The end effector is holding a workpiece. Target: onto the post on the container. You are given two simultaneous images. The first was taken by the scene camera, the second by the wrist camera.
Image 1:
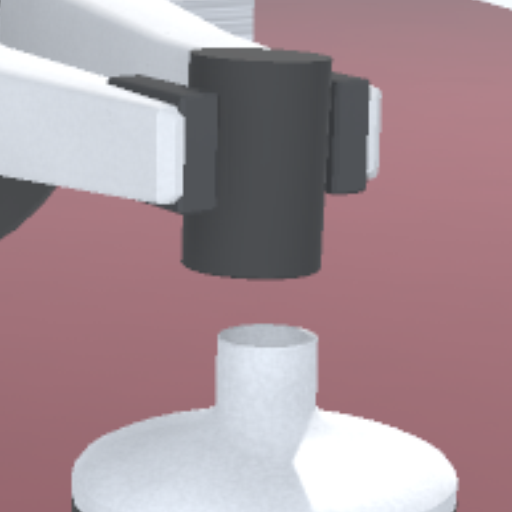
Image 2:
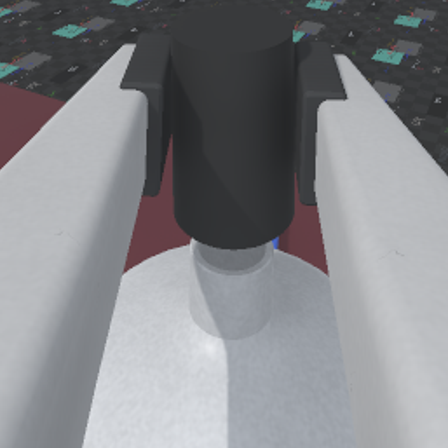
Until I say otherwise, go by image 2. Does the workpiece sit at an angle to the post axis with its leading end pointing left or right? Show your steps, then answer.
Leading end at (233, 207)
20 mm back along its center line: (232, 79)
If it were straight, that would be at (237, 79)
The difference has a component of 4.9 px left
At about 6.5 px/mm, that's 4.9 / 6.5 = 0.8 mm
Its tail end leans asin(0.8 / 20) = 2° that way, so its leading end points right
Answer: Right

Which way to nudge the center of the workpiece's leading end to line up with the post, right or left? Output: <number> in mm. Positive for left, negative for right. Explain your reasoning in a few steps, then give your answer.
Leading end at (233, 207), post at (231, 245)
Gap along the axis ≈ 8.8 mm
Pushed straight on, it lands at (232, 262)
Its miss has a component of 1.0 px right
Scale that way ≈ 6.33 px/mm
Offset = 1.0 / 6.33 = 0.2 mm
Answer: 0.2

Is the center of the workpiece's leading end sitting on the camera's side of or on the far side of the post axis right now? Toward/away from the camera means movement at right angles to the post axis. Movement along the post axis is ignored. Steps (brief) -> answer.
Image 2: leading end at (233, 207), post at (231, 245)
Image 1: leading end at (250, 266), post at (267, 335)
Let g be the gap along the axis, d the offset away from image 2's camera, and s the offset to the right in image 2
s ≈ 0.2 mm
In image 2 it looks 4.8 mm out along the axis: 0.81 g + 0.59 d = 4.8
In image 1 it looks 9.2 mm out along the axis: 0.97 g - 0.19 d - 0.15 s = 9.2
Solving: g = 8.8 mm, d = -3.9 mm
Answer: Camera's side
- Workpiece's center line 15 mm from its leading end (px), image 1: (256, 155)
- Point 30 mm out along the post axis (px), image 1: (272, 112)
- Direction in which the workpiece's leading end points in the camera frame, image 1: [-0.05, 0.98, 0.21]
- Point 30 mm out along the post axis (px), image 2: (236, 60)
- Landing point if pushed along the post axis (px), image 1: (249, 329)
